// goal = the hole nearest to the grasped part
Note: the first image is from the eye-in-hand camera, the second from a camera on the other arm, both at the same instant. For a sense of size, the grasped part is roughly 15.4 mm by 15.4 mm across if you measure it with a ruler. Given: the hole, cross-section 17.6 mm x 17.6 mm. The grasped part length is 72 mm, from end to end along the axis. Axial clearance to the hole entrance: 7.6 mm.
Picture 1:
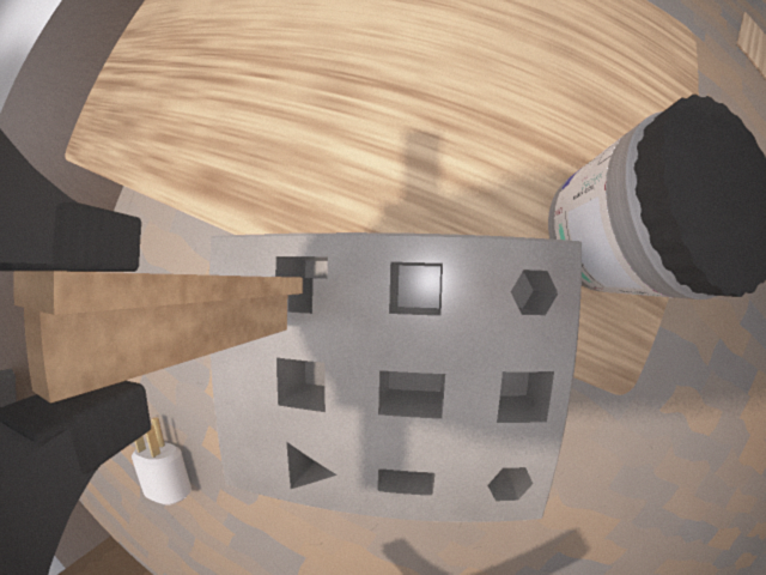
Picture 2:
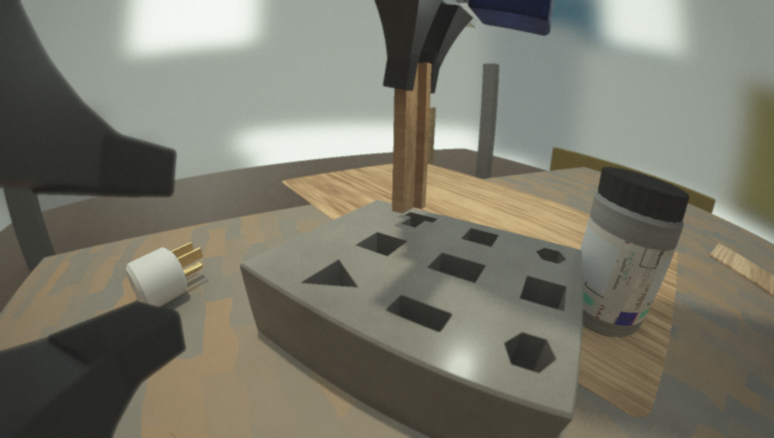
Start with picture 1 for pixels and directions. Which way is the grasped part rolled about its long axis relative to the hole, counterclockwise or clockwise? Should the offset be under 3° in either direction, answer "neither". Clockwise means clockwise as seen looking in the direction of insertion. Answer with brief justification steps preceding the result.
Across its tip, its midline runs from [277, 329] to [278, 277]
Matched to the hole, that would run from [277, 329] to [278, 277]
So it's rolled about 0°
Answer: neither
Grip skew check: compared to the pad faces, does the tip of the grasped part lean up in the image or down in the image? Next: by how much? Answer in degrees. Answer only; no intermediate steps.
1° down
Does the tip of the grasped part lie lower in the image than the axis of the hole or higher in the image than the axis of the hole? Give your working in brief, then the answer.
Tip at [277, 303], hole at [300, 284]
Gap along the axis ≈ 7.6 mm
Pushed straight in, it lands at [288, 301]
Its miss has a component of 15.6 px down in the image
Scale that way ≈ 3.19 px/mm
Offset = 15.6 / 3.19 = 4.9 mm
Answer: Lower
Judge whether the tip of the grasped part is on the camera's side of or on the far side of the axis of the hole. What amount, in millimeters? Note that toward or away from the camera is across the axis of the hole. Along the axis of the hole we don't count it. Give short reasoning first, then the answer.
Picture 1: tip at [277, 303], hole at [300, 284]
Picture 2: tip at [405, 208], hole at [416, 220]
Let g be the gap along the axis, d the offset away from picture 1's camera, and s the offset downward in picture 1
s ≈ 4.9 mm
In picture 1 it looks 6.9 mm out along the axis: 0.38 g + 0.92 d - 0.06 s = 6.9
In picture 2 it looks 5.8 mm out along the axis: 0.92 g + 0.13 d - 0.36 s = 5.8
Solving: g = 7.6 mm, d = 4.7 mm
Answer: 4.7 mm to the far side
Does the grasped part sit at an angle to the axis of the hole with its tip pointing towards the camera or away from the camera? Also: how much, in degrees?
1° towards
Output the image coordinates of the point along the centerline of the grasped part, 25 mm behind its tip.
[230, 309]
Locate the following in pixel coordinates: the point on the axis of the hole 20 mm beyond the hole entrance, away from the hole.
[271, 285]
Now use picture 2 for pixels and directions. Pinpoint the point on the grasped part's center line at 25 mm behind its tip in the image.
[406, 159]
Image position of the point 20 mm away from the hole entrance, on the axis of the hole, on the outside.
[418, 183]
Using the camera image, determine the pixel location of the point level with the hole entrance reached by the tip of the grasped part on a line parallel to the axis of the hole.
[404, 221]
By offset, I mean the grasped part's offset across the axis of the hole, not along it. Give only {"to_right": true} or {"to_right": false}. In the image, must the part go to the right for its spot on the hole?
{"to_right": true}
